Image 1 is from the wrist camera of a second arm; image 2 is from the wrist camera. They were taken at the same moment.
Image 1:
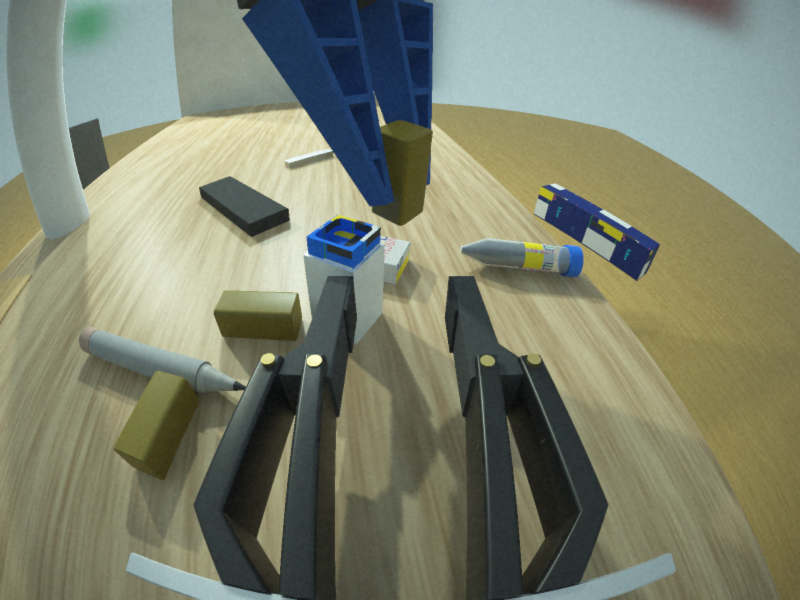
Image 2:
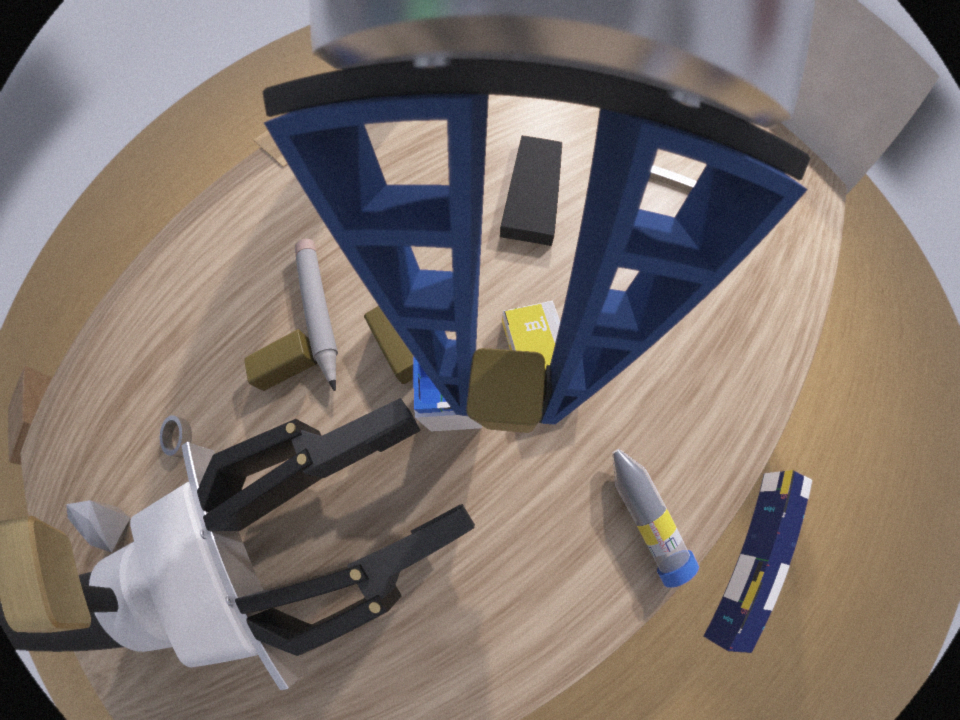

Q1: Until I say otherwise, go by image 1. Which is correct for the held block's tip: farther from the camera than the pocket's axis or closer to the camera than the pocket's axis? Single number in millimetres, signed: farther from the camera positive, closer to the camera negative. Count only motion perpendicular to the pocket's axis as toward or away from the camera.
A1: 14.1
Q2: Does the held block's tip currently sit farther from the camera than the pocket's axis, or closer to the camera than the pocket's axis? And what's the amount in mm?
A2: Farther, 14.1 mm
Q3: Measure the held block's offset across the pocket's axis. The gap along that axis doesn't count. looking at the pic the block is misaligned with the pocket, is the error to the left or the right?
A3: to the right
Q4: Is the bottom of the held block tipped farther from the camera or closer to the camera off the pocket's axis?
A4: Farther
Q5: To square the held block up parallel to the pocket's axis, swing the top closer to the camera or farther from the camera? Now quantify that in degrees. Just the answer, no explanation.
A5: Farther, 7 degrees
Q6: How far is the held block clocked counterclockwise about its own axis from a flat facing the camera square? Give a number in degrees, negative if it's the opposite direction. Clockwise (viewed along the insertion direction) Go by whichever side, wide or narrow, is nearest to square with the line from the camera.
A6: -36
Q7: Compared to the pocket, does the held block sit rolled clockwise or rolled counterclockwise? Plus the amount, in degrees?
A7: Clockwise, 10 degrees
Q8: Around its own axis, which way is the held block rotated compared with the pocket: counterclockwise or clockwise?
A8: Clockwise
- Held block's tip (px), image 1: (397, 211)
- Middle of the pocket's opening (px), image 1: (344, 231)
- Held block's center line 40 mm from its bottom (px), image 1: (403, 132)
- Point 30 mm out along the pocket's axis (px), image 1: (342, 166)
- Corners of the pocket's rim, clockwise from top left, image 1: (312, 235), (338, 216), (375, 227), (350, 248)
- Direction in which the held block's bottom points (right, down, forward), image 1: [-0.07, 0.68, 0.73]
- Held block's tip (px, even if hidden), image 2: (510, 405)
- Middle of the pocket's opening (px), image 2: (443, 377)
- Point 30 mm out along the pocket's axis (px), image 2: (432, 349)
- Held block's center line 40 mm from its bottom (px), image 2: (506, 386)
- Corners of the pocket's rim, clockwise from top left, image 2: (417, 354), (468, 350), (471, 400), (418, 404)
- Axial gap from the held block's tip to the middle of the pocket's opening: 3.2 mm
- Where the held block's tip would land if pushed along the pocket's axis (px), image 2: (510, 407)
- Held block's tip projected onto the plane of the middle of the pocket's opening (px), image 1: (397, 217)
